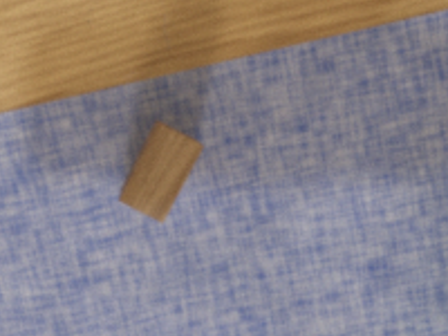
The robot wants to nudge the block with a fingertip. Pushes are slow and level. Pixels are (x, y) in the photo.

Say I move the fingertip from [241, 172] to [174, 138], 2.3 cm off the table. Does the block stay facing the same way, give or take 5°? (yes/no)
no
